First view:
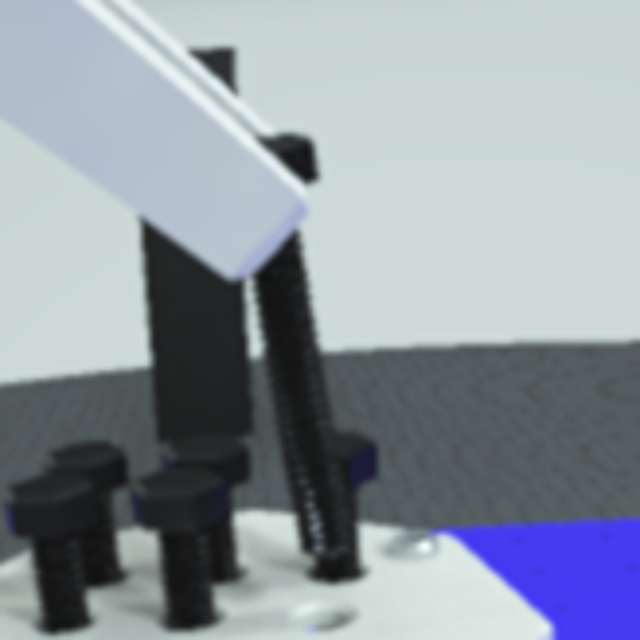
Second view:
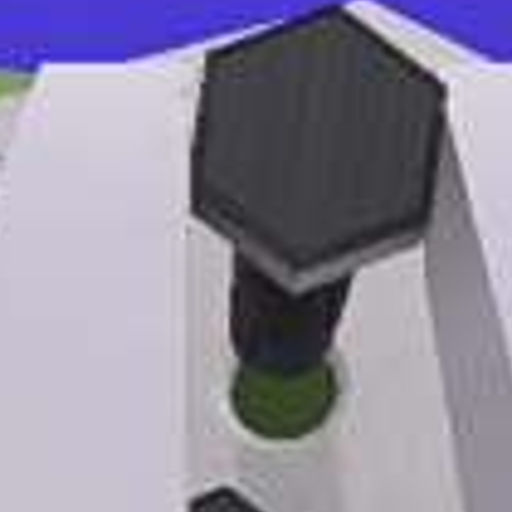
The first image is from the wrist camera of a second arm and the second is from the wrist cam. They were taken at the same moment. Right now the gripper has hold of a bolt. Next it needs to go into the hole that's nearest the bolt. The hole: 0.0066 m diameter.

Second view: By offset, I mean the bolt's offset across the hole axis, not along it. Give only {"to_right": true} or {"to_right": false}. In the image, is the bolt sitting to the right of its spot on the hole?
{"to_right": true}
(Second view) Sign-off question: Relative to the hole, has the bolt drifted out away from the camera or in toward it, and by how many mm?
Out away from the camera, 0.6 mm
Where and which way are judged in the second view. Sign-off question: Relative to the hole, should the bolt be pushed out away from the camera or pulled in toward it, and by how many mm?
In toward the camera, 0.6 mm
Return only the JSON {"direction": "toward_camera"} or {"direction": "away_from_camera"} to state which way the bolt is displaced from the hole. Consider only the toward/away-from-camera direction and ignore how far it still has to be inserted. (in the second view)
{"direction": "away_from_camera"}
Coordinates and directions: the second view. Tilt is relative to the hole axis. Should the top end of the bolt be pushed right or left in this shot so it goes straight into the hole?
Left.
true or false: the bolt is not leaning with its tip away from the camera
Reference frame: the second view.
false
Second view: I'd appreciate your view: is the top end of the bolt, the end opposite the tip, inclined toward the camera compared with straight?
Yes
